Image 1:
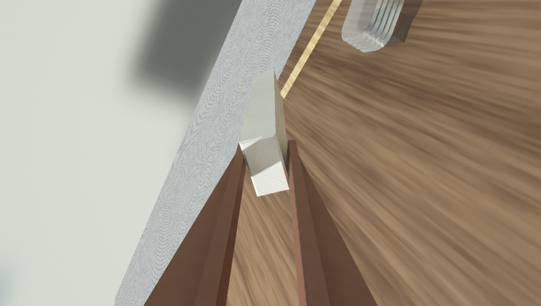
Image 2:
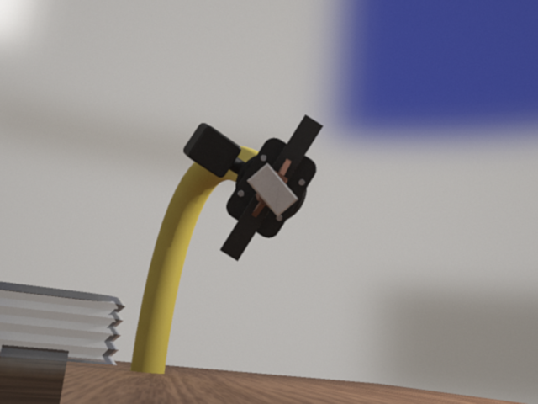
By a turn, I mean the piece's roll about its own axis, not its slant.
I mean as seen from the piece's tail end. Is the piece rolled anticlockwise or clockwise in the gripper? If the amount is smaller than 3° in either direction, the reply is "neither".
Anticlockwise
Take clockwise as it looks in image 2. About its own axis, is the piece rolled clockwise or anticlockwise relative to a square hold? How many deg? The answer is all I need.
17° clockwise
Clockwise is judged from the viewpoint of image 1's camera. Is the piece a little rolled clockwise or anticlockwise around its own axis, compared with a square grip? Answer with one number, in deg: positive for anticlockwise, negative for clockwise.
17
